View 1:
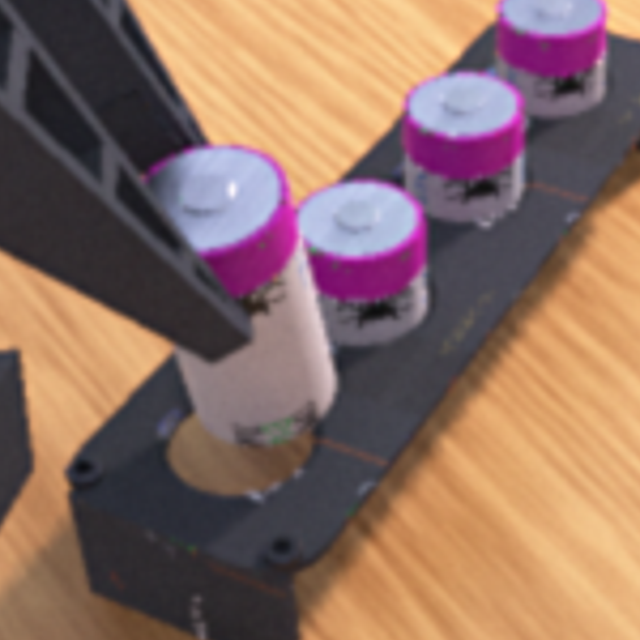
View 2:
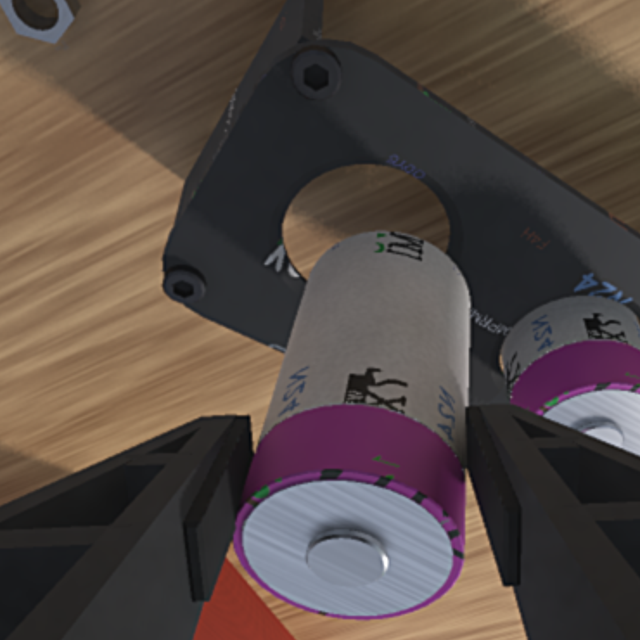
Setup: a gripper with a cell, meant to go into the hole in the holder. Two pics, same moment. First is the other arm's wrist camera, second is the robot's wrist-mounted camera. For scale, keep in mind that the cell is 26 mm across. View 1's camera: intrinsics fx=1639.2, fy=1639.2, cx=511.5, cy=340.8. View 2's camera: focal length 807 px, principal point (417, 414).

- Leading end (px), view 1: (265, 391)
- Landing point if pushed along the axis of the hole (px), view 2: (385, 271)
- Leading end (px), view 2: (387, 304)
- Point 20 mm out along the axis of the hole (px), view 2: (369, 327)
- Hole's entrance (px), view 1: (240, 437)
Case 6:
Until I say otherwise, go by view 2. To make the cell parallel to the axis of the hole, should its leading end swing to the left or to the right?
Left
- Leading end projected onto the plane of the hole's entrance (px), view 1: (269, 423)
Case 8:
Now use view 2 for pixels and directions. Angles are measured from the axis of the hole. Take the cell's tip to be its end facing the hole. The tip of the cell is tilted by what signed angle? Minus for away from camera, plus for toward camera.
-6°
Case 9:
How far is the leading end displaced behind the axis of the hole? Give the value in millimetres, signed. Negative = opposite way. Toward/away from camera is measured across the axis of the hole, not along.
6
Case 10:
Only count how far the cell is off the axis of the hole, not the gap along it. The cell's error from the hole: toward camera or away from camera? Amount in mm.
Away from camera, 6 mm.
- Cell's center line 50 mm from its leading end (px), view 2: (347, 554)
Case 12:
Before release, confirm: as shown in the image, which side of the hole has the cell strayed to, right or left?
Right
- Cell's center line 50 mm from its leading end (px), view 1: (208, 197)
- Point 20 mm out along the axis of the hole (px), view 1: (228, 357)
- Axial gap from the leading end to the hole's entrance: 8 mm
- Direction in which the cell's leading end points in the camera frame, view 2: [0.06, -0.66, 0.75]
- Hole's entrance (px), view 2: (367, 244)
